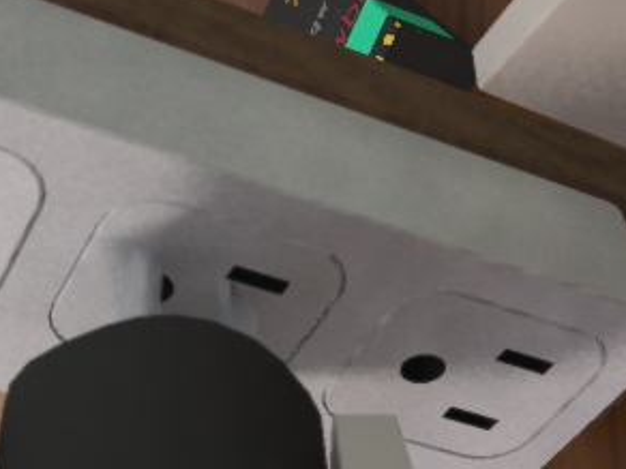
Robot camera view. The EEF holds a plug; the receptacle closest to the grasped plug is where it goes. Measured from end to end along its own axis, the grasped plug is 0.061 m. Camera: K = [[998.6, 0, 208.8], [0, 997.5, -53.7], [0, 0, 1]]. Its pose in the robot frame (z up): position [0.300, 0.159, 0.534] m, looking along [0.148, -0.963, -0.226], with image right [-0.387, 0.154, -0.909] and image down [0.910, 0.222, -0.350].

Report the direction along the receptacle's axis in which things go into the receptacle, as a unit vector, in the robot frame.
[-0.34, -0.94, 0.00]
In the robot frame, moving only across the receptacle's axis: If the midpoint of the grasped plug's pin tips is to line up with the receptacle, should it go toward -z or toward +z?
-z
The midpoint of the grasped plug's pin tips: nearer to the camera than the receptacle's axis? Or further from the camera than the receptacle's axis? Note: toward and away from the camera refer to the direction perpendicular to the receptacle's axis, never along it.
Nearer
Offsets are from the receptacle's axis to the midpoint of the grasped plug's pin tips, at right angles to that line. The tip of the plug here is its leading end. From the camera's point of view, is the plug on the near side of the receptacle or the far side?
The near side.
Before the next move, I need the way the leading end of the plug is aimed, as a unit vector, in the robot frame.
[-0.34, -0.94, 0.00]
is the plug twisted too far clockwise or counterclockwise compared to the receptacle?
clockwise
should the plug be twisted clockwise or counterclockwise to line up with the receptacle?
counterclockwise
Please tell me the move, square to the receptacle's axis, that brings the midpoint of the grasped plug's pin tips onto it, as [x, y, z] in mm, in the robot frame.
[1.0, -0.4, -3.9]
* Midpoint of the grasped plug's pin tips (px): [168, 288]
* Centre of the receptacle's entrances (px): [195, 301]
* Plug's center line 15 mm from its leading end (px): [165, 405]
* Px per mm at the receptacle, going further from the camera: 5.7
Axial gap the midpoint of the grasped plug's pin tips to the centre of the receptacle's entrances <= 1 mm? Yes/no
Yes
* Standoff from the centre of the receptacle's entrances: 0 mm
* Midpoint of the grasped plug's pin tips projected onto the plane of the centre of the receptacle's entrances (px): [168, 287]
